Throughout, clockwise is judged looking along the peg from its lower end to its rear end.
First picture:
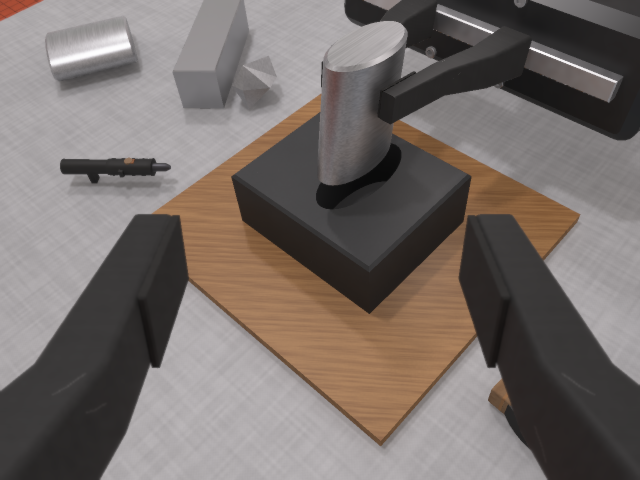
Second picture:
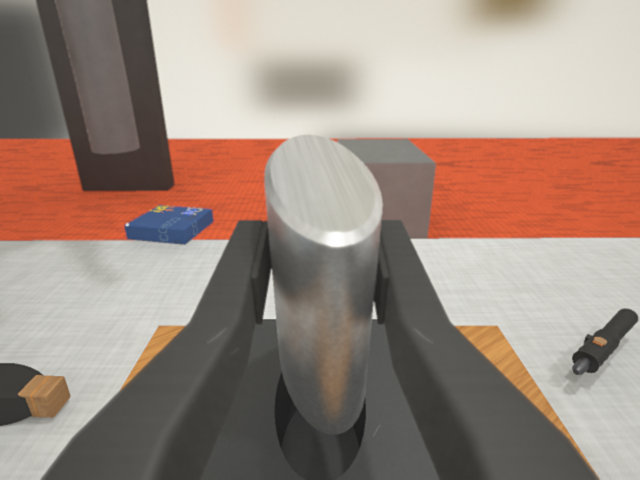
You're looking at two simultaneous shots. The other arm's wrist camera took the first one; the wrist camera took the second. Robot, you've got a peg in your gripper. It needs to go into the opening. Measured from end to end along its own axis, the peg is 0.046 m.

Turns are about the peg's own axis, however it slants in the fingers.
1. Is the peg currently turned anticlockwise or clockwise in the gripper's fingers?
clockwise
